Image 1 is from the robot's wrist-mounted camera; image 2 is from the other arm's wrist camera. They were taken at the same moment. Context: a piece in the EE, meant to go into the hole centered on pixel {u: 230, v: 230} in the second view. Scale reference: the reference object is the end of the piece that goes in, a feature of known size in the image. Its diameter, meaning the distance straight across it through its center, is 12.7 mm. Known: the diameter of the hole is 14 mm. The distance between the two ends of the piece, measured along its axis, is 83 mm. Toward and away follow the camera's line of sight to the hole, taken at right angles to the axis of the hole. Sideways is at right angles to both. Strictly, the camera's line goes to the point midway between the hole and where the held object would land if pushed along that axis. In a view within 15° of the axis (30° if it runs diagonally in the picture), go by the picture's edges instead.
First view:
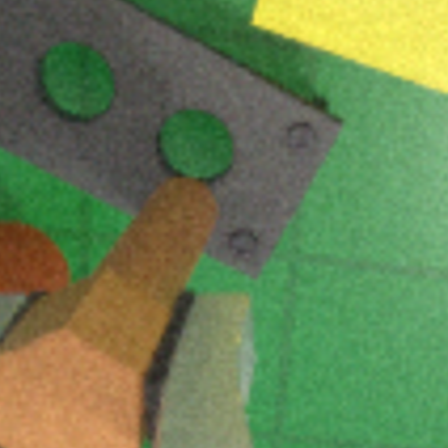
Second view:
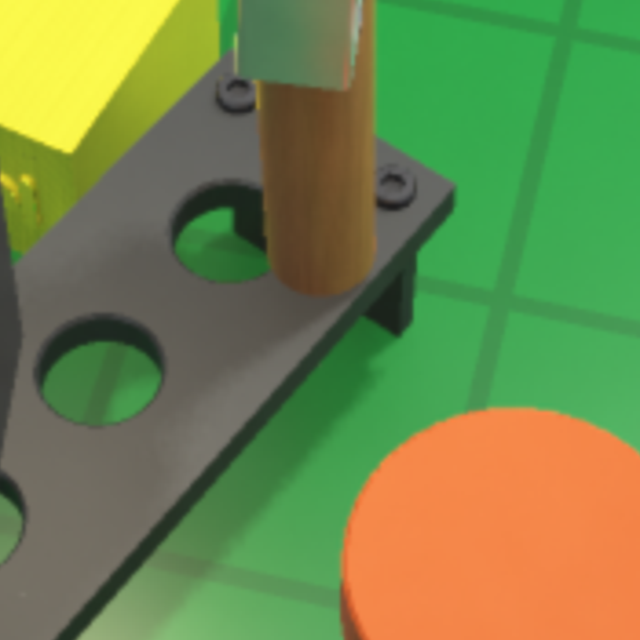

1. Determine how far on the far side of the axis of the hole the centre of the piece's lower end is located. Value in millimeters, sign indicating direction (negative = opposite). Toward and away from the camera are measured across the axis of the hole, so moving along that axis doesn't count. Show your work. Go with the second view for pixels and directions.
The second view: tip at (321, 255), hole at (230, 230)
The first view: tip at (184, 208), hole at (194, 148)
Let g be the gap along the axis, d the offset away from the second view's camera, and s the offset to the right in the second view
s ≈ 10.7 mm
In the second view it looks -3.3 mm out along the axis: 0.55 g + 0.83 d - 0.03 s = -3.3
In the first view it looks 10.5 mm out along the axis: 0.29 g - 0.64 d + 0.71 s = 10.5
Solving: g = 0.8 mm, d = -4.2 mm
Answer: -4.2
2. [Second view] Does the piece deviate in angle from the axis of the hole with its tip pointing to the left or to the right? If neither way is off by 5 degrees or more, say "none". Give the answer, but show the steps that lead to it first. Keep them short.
Tip at (321, 255)
30 mm back along its center line: (315, 102)
If it were straight, that would be at (324, 102)
The difference has a component of 8.9 px to the left
At about 9.34 px/mm, that's 8.9 / 9.34 = 1.0 mm
Its rear end leans asin(1.0 / 30) = 2° that way, so its tip points to the right
Answer: none
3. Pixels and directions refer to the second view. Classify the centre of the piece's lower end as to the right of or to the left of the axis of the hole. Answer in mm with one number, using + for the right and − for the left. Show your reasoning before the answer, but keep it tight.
Tip at (321, 255), hole at (230, 230)
Gap along the axis ≈ 0.7 mm
Pushed straight in, it lands at (321, 258)
Its miss has a component of 90.8 px to the right
Scale that way ≈ 8.52 px/mm
Offset = 90.8 / 8.52 = 10.7 mm
Answer: +10.7
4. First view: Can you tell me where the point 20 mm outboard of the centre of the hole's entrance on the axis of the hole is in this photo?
(176, 178)
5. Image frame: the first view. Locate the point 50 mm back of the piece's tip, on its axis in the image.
(127, 304)
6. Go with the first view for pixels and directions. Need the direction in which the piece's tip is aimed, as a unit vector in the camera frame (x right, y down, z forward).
[0.00, -0.39, 0.92]
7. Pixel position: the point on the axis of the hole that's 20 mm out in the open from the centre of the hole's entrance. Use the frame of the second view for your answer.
(227, 131)
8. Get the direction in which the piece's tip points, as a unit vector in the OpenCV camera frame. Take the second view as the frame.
[-0.01, 0.60, 0.80]
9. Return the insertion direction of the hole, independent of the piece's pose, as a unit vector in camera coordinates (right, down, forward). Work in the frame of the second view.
[-0.04, 0.60, 0.80]
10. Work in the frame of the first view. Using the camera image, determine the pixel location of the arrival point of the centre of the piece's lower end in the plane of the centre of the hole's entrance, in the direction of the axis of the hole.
(184, 207)
